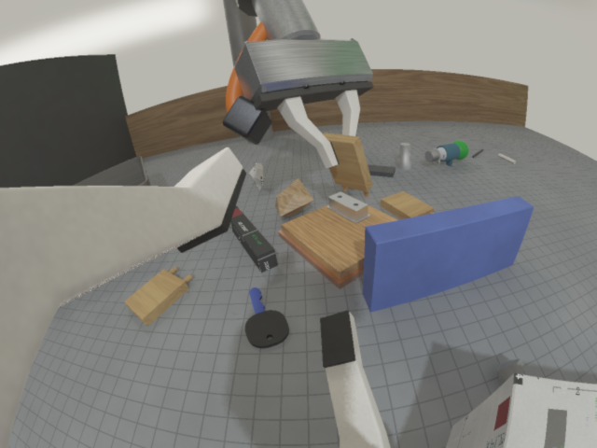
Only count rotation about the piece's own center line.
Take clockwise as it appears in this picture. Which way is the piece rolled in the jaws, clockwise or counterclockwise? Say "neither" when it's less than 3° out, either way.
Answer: counterclockwise
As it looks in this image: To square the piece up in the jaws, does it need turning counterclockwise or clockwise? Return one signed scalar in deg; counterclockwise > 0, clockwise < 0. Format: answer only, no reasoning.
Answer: -12
